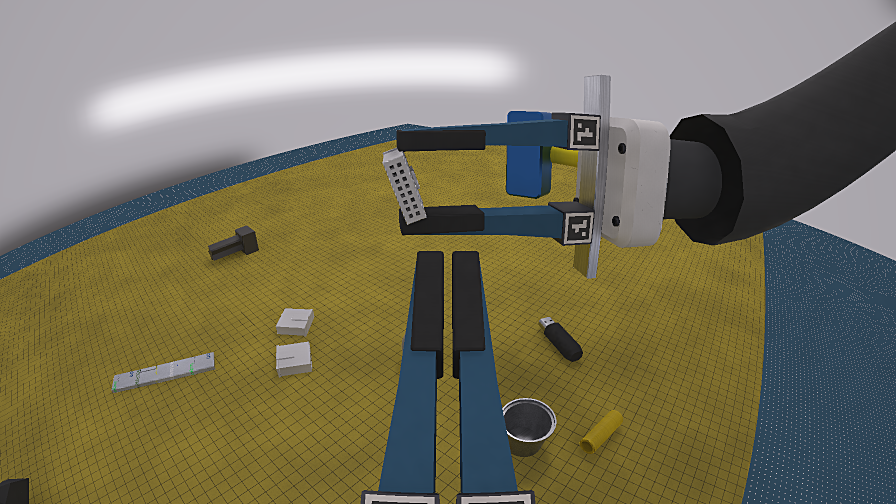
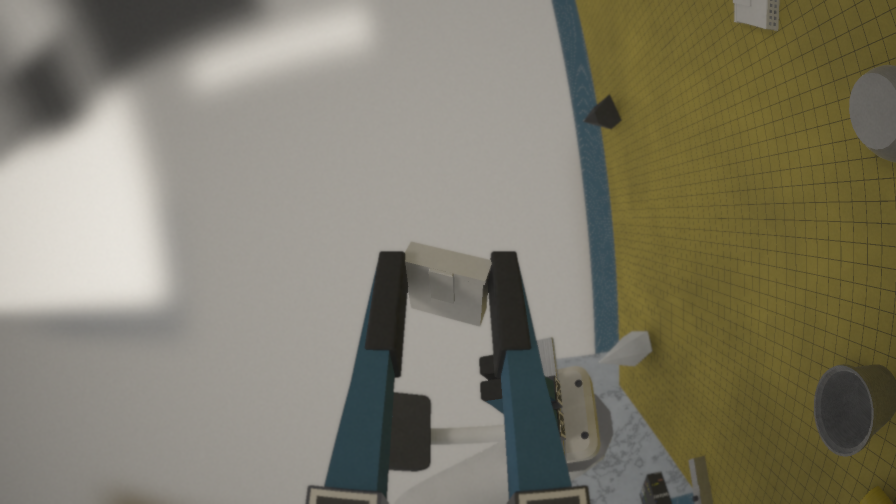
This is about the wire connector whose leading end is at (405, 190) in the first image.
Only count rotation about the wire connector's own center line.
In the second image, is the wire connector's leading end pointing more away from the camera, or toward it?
away
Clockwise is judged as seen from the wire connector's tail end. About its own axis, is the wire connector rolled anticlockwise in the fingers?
no
